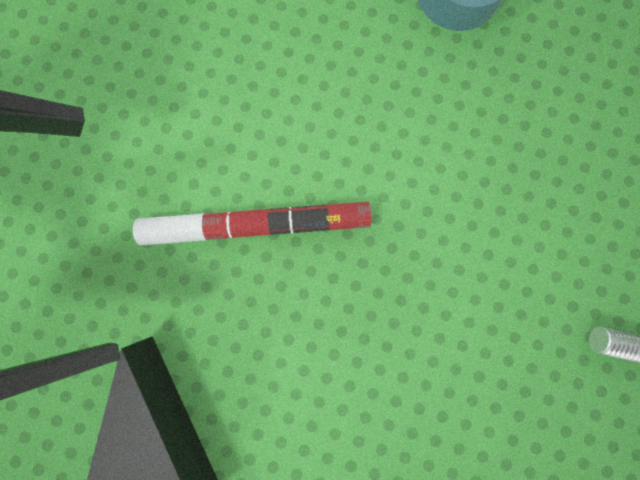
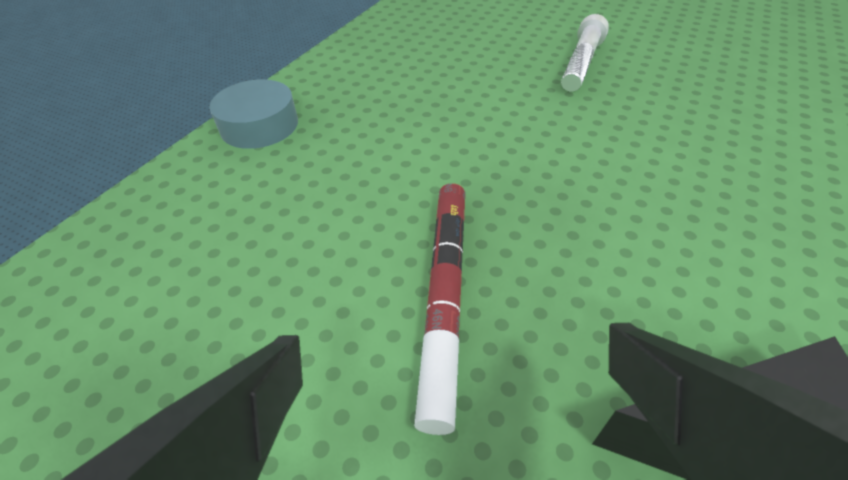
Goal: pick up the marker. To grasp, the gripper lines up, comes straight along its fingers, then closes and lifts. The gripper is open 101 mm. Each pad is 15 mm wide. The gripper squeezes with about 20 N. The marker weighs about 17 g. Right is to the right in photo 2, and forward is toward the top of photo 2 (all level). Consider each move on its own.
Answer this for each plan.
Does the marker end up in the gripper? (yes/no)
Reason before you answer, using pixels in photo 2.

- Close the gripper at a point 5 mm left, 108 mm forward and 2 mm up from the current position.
Open fingertips: (329, 153) and (538, 145)
Their height above the table: 61 mm
Way in: clear.
Between the pads: nothing. They close 51 mm to the side of it.
Answer: no

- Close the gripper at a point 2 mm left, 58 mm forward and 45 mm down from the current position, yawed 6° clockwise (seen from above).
Open fingertips: (340, 286) and (548, 297)
Their height above the table: 13 mm
Way in: clear.
The fingers overlap it by 14 mm from their tips.
Width at the pads: 15 mm
Once gripped, the pads press on it head-on.
Weight: about 17 g
Center of mass: (445, 287)
The pads can hold that.
Answer: yes

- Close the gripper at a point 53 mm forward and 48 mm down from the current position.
Open fingertips: (342, 307) and (550, 299)
Their height above the table: 10 mm
Way in: clear.
The fingers overlap it by 18 mm from their tips.
Width at the pads: 16 mm
Once gripped, the pads press on it about 5° from head-on.
Weight: about 17 g
Center of mass: (445, 287)
The pads can hold that.
Answer: yes
